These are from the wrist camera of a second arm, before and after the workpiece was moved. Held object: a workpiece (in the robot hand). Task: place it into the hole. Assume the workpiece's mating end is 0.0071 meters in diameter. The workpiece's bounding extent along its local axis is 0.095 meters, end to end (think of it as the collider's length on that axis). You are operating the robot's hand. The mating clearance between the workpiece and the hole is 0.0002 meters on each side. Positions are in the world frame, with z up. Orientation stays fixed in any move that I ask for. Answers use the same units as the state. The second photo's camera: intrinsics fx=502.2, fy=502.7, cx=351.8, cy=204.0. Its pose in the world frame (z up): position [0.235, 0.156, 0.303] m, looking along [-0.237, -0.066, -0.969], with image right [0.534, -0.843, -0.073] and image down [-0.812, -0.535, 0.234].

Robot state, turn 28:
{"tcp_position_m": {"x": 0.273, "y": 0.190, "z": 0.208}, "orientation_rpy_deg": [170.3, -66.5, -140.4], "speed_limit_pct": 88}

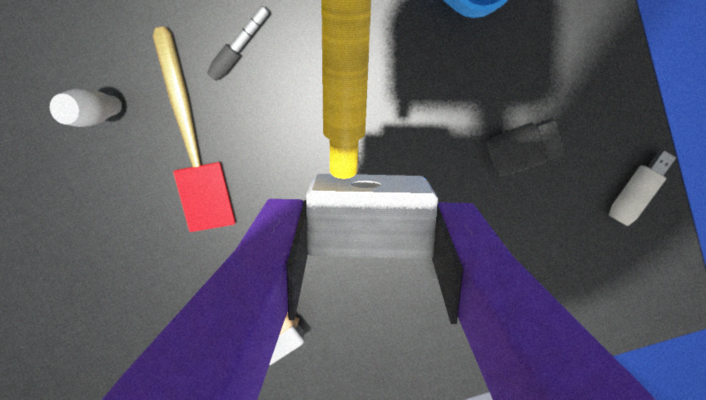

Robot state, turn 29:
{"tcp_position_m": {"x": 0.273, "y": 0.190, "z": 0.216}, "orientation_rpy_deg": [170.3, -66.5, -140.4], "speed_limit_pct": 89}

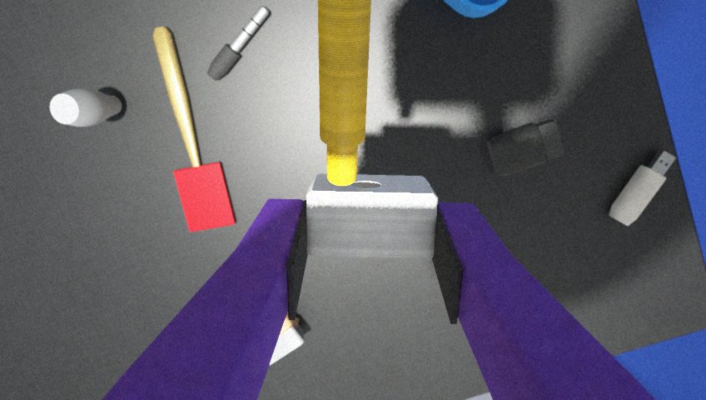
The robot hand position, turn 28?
{"x": 0.273, "y": 0.190, "z": 0.208}

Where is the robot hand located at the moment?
{"x": 0.273, "y": 0.190, "z": 0.216}

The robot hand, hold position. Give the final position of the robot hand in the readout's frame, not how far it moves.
{"x": 0.273, "y": 0.190, "z": 0.216}
